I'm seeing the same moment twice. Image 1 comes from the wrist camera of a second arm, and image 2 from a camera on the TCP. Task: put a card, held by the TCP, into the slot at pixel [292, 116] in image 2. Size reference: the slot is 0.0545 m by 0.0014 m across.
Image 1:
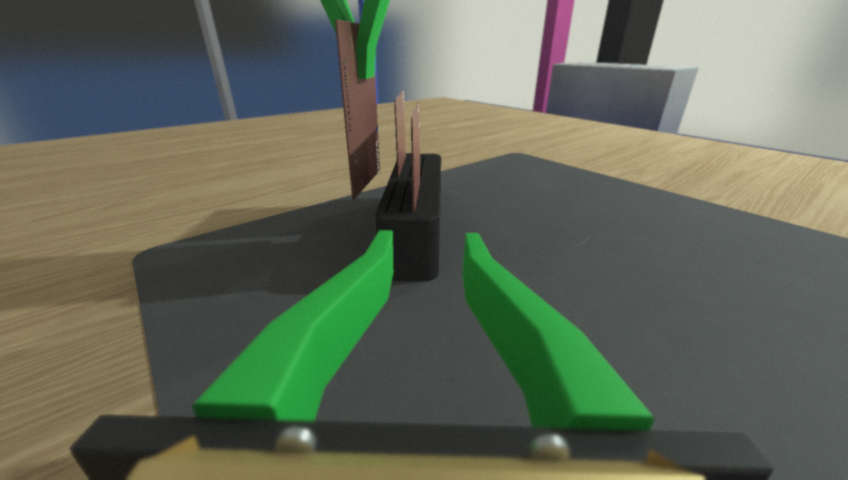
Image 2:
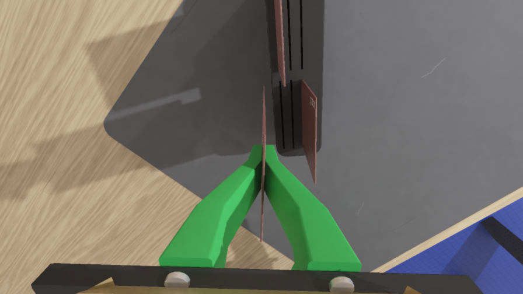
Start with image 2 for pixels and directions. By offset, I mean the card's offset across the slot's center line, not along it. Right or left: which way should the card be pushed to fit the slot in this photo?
It should be pushed to the right.
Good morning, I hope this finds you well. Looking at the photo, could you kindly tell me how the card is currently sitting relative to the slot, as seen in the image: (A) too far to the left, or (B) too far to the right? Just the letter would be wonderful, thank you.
A
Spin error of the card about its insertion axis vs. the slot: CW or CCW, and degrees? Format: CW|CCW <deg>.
CW 7
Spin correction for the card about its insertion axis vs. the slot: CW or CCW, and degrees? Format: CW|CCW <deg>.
CCW 7
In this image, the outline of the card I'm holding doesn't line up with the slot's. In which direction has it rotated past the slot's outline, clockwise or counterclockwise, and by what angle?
Clockwise, 7°.
